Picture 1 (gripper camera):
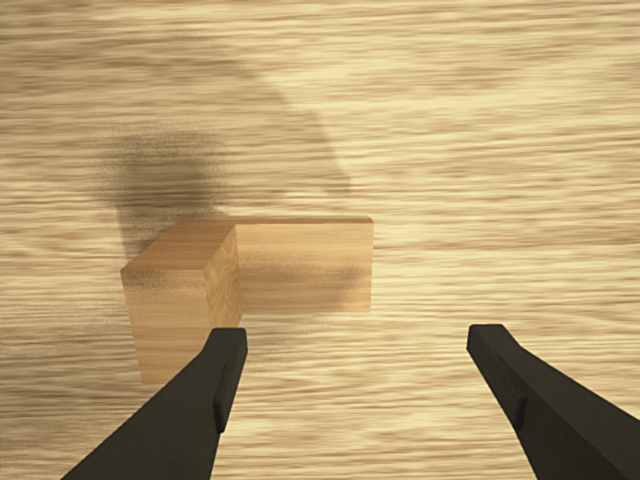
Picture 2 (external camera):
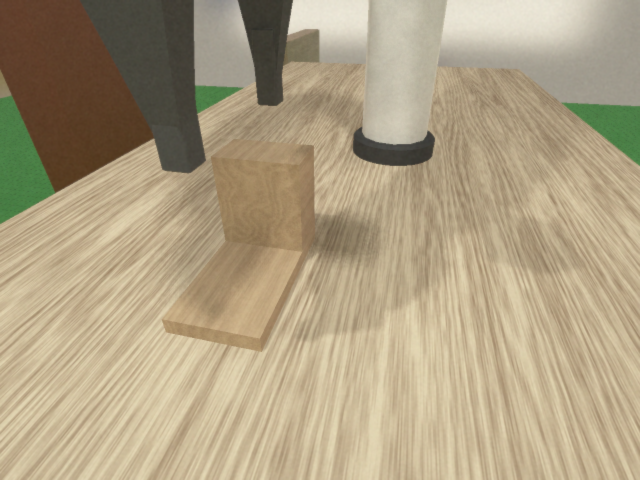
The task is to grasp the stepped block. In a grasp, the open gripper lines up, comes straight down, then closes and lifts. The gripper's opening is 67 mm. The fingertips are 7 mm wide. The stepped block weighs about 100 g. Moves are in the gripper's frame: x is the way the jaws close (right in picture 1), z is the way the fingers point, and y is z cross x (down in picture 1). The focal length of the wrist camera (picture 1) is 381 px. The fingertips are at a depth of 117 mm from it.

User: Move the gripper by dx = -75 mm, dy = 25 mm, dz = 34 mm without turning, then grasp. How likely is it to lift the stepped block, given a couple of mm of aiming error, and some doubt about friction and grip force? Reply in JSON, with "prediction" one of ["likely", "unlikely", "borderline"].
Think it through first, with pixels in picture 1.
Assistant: Open fingertips: (86, 346) and (248, 344)
Their height above the table: 75 mm
Way in: clear.
Between the pads: nothing. They close 4 mm short of it.
Answer: {"prediction": "unlikely"}
